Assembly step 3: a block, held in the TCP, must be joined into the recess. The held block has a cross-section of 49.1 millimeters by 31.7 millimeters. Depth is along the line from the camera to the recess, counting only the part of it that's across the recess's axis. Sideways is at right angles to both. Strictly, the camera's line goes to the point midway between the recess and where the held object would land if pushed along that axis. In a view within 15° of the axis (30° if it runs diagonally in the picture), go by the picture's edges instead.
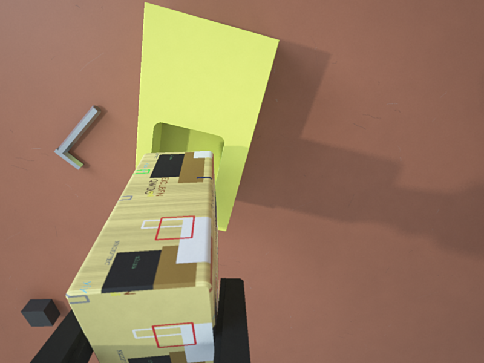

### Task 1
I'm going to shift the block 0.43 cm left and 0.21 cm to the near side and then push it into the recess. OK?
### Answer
Not yet. Swing the block's back end 5 deg left, pivoting on its leading end. Twist it 14 deg clockwise, as seen from its back end. Then make that move, and push it straight in.
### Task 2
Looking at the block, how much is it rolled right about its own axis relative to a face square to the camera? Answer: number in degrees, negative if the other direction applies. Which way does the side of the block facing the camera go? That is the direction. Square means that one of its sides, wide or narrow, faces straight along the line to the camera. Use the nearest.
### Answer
-15
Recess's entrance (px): [183, 175]
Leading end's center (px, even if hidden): [184, 196]
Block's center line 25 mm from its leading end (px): [178, 229]
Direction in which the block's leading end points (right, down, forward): [-0.09, -0.50, 0.86]
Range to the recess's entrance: 14.9 cm
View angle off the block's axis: 34 deg
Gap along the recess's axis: 1.59 cm
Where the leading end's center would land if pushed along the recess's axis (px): [189, 180]
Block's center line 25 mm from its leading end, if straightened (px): [172, 228]
